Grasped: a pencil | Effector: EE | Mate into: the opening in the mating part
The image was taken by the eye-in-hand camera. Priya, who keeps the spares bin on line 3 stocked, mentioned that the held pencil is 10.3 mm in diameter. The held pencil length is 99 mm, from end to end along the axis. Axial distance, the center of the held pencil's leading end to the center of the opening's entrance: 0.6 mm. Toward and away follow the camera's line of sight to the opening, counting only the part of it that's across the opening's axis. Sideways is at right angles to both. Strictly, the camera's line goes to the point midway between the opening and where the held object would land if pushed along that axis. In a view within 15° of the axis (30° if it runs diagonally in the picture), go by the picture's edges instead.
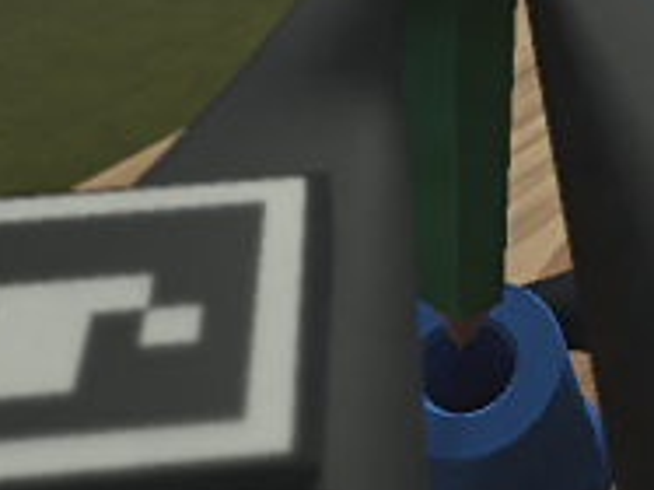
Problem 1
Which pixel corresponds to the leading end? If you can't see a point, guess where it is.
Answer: (462, 348)
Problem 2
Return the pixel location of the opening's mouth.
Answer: (465, 364)
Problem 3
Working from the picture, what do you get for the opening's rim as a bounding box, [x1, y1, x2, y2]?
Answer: [417, 321, 512, 410]
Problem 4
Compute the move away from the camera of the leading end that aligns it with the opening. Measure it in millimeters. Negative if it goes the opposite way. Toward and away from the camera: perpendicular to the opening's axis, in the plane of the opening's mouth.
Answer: -1.7
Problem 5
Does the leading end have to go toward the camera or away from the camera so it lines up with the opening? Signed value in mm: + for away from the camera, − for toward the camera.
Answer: -1.7
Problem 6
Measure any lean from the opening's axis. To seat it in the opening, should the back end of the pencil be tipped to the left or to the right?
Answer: left
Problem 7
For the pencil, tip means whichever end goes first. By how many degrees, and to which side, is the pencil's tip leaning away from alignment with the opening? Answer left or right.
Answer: 8 degrees, left
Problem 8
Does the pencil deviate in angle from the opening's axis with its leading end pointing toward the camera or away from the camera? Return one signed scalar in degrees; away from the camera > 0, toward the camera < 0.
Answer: 14
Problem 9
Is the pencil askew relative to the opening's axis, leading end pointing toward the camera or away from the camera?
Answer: away
